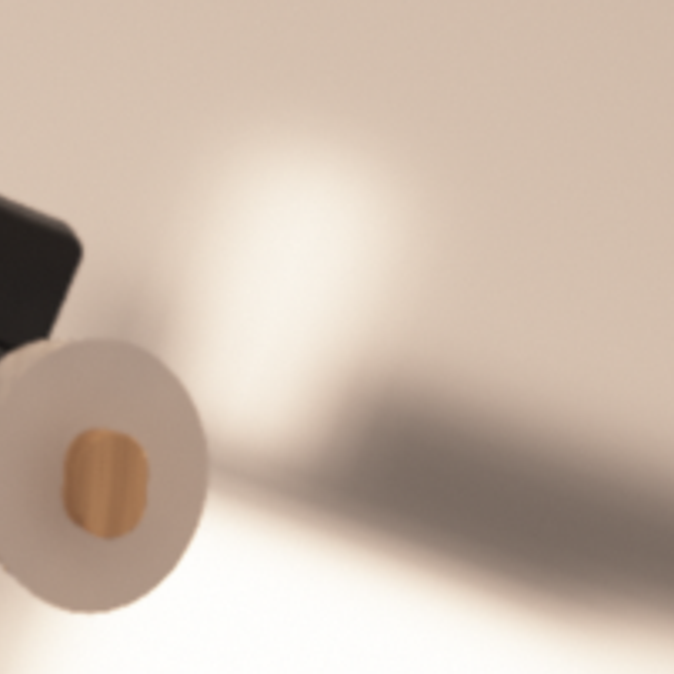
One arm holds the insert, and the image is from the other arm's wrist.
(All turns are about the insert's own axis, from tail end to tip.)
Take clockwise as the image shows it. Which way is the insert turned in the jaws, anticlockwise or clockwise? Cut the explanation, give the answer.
Anticlockwise
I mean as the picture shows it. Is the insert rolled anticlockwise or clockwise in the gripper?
Anticlockwise
